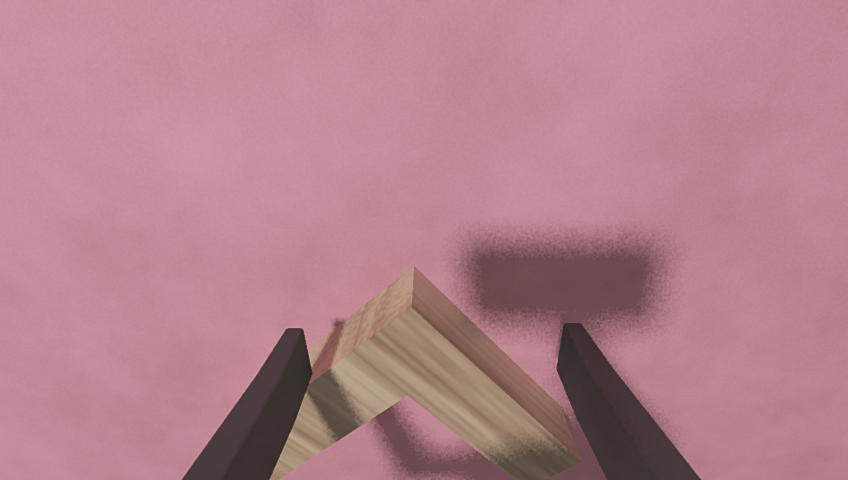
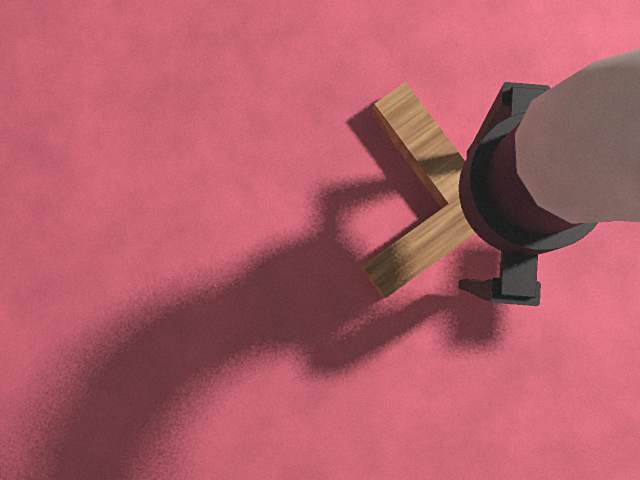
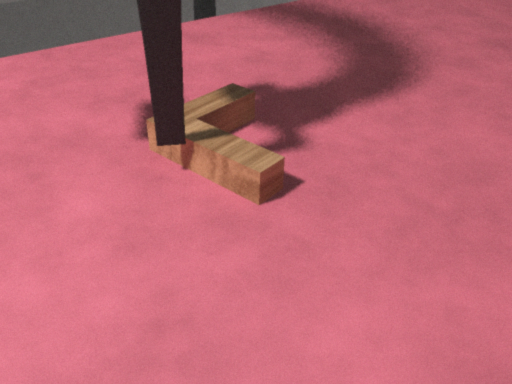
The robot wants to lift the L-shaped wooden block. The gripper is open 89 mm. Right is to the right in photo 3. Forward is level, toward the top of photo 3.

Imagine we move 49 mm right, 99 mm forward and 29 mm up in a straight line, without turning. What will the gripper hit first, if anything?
Nothing
